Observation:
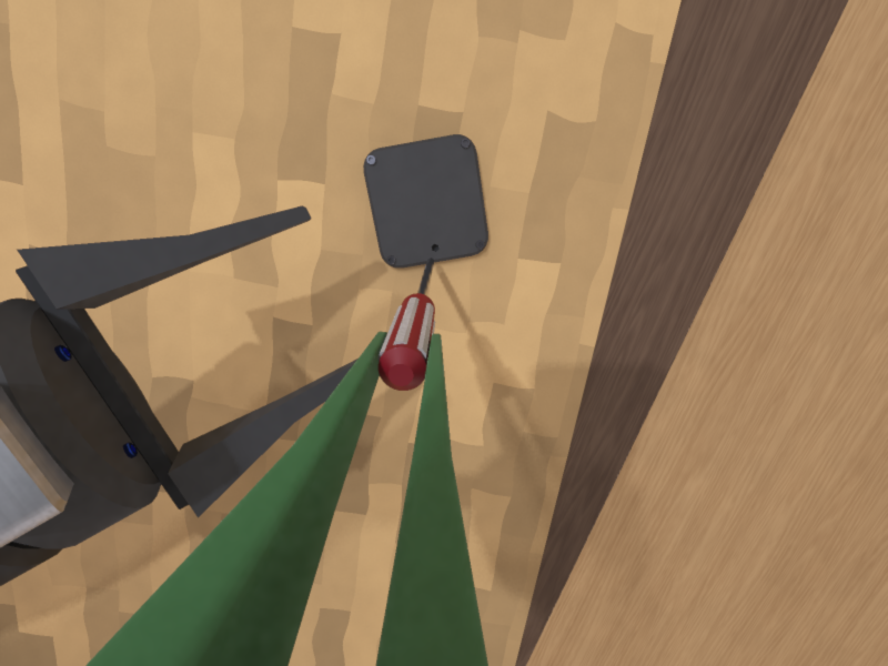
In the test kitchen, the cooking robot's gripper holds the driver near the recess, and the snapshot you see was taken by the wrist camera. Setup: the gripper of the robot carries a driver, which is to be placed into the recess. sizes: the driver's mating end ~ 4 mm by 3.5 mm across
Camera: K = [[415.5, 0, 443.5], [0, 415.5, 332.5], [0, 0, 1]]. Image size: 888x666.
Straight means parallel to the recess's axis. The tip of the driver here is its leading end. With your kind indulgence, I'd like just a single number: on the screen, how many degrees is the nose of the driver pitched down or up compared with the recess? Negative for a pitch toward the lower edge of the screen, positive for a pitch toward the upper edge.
+8°
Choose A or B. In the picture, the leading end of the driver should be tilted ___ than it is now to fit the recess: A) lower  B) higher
A
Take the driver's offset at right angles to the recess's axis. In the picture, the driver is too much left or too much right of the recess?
Too much left
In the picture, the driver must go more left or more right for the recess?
More right
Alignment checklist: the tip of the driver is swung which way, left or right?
right
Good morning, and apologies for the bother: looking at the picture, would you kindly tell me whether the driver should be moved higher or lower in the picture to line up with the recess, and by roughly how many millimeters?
Higher, by 7 mm
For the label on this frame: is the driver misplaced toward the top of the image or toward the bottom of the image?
Bottom
